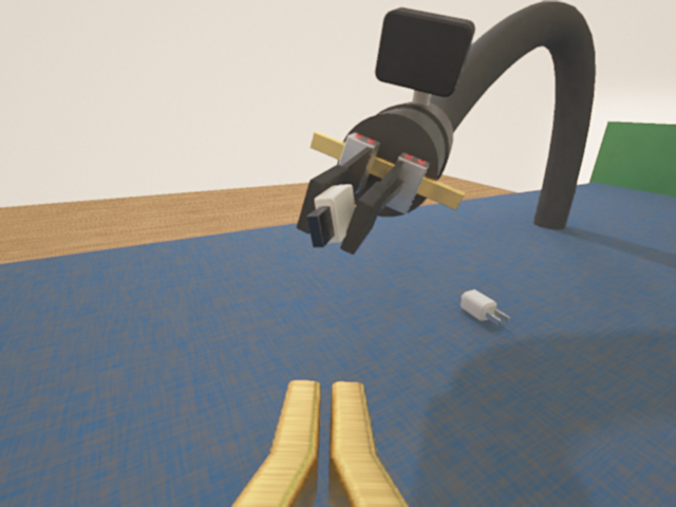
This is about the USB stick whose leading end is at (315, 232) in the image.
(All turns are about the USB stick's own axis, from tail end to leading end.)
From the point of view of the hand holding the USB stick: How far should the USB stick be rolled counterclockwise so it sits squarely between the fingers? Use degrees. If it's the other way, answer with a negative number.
27.9
